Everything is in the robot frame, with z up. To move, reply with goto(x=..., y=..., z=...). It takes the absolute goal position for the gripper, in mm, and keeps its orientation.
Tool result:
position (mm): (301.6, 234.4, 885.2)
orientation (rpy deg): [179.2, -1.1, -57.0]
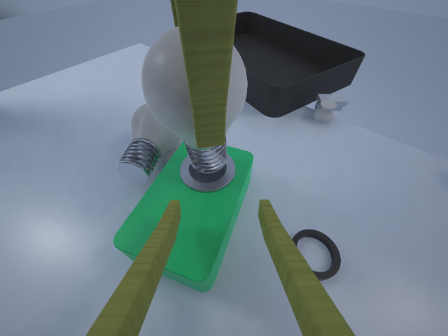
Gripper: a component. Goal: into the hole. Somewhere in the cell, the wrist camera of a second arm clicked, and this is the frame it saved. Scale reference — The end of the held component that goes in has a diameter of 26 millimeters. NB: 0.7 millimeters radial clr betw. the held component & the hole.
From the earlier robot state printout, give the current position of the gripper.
(301.6, 234.4, 885.2)

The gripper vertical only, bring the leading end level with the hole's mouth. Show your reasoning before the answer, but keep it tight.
Now at (301.6, 234.4, 885.2)
Move by (0.0, 0.0, -9.0)
x: 301.6 + 0.0 = 301.6
y: 234.4 + 0.0 = 234.4
z: 885.2 - 9.0 = 876.2
=> goto(x=301.6, y=234.4, z=876.2)

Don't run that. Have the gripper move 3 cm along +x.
goto(x=331.6, y=234.4, z=885.2)
